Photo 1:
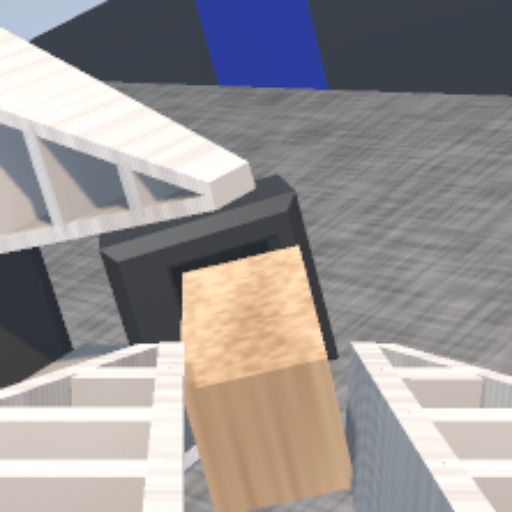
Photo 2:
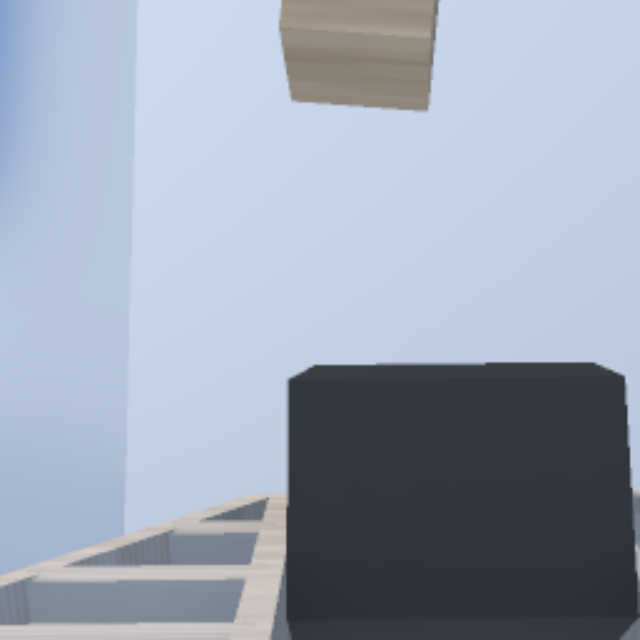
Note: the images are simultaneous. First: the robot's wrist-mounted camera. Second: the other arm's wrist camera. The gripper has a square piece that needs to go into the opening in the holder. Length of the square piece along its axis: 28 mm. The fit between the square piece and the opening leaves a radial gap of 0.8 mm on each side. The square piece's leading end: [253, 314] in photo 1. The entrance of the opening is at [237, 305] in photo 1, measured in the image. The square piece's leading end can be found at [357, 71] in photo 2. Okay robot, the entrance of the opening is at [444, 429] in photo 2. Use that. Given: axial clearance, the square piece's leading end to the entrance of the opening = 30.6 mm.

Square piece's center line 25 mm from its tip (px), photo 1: [268, 423]
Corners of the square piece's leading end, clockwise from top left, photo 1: [181, 273], [298, 245], [323, 353], [210, 379]
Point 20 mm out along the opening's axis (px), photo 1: [256, 346]
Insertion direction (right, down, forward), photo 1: [-0.09, -0.32, 0.94]
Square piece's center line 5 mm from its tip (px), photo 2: [363, 13]
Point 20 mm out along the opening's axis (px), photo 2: [438, 189]
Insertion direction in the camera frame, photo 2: [0.01, 0.97, -0.23]
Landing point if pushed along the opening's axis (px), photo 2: [361, 430]
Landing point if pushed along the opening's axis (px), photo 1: [223, 256]
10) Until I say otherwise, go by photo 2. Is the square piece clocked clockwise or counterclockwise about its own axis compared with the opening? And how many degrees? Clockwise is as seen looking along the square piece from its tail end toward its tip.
Clockwise, 1.7 degrees
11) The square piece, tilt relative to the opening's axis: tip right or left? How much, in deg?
Left, 6.5 degrees
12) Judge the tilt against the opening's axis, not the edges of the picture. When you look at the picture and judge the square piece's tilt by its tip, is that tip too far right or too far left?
The tip is too far left.
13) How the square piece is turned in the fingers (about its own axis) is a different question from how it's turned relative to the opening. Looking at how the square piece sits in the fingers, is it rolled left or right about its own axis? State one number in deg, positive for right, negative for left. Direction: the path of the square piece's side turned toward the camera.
14.4
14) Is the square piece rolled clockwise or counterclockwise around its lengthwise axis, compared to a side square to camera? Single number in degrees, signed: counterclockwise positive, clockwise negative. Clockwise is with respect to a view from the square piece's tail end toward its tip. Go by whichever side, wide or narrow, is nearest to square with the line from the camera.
-5.1
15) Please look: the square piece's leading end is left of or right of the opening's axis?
Left
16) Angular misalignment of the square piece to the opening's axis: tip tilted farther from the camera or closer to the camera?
Farther
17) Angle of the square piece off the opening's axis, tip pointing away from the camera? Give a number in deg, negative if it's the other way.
5.7
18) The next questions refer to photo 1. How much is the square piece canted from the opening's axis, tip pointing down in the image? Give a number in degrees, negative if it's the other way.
-7.7
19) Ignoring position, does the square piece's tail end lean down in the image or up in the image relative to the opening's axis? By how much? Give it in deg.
Down, 7.7 degrees
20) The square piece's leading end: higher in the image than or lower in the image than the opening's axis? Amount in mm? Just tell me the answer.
Higher, 6.0 mm
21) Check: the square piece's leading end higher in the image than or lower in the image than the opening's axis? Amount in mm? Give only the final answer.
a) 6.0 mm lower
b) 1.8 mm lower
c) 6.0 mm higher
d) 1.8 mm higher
c
